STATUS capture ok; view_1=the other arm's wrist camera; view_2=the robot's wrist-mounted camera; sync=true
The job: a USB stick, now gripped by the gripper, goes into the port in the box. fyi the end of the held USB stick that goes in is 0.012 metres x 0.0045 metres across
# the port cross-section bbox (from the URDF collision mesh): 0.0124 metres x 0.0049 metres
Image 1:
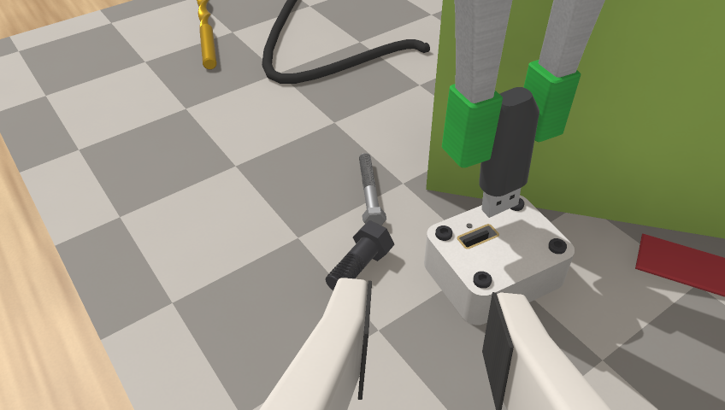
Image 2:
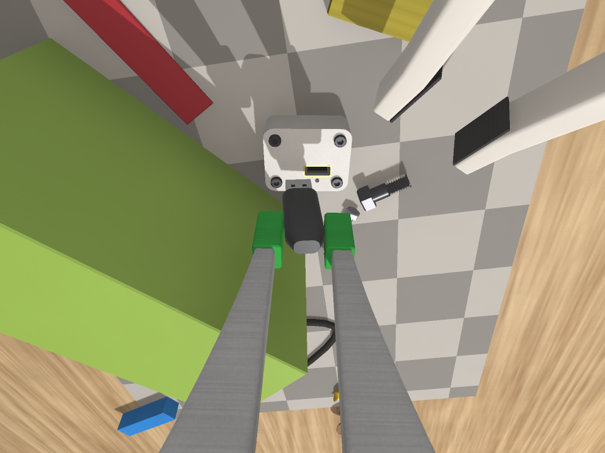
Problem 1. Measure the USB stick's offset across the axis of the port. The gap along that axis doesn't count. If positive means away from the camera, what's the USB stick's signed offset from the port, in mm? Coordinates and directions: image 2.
+2 mm

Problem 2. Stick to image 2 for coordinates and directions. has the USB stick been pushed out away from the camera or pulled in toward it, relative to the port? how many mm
pushed out away from the camera, 2 mm

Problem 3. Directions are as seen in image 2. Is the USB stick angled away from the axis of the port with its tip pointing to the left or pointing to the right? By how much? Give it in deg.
left, 4°

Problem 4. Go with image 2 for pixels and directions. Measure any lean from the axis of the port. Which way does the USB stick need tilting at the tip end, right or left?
Right
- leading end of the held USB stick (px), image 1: (499, 207)
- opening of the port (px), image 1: (478, 236)
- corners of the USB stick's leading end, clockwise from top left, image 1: (481, 209), (510, 196), (518, 204), (488, 218)
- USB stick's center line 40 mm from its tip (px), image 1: (512, 114)
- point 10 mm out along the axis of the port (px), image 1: (481, 215)
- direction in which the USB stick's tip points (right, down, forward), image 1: [0.07, 0.69, 0.72]
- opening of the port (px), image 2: (317, 171)
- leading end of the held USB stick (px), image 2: (297, 183)
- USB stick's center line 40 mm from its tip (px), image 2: (305, 236)
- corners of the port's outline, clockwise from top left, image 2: (304, 166), (330, 166), (330, 175), (304, 175)
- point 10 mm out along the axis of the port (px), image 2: (318, 181)
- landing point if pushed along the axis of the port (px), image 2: (297, 175)
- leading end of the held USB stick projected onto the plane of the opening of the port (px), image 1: (496, 221)
